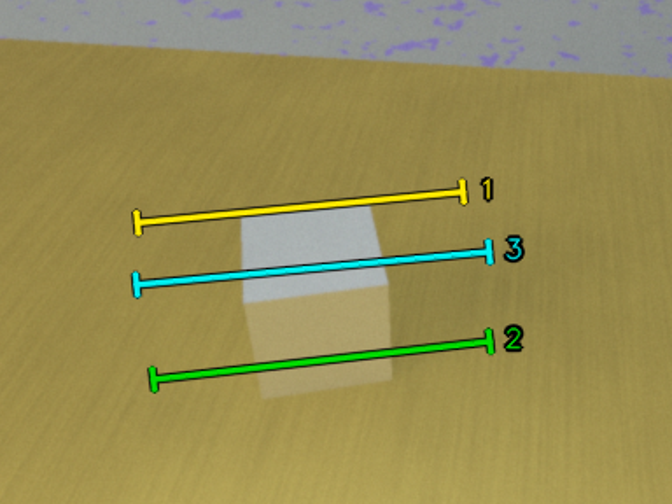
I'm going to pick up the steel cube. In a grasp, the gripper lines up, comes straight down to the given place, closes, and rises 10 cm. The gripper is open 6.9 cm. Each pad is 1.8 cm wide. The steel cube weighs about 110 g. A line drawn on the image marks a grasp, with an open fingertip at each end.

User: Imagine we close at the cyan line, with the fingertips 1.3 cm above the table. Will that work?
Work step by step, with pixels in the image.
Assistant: Open fingertips: [136, 284] and [489, 251]
Way in: clear.
The fingers overlap it by 1.1 cm from their tips.
Width at the pads: 2.4 cm
Once gripped, the pads press on it head-on.
Weight: about 110 g
Center of mass: [316, 298], 0.7 cm horizontally from the middle of where it's gripped
The pads can hold that.
Answer: Yes
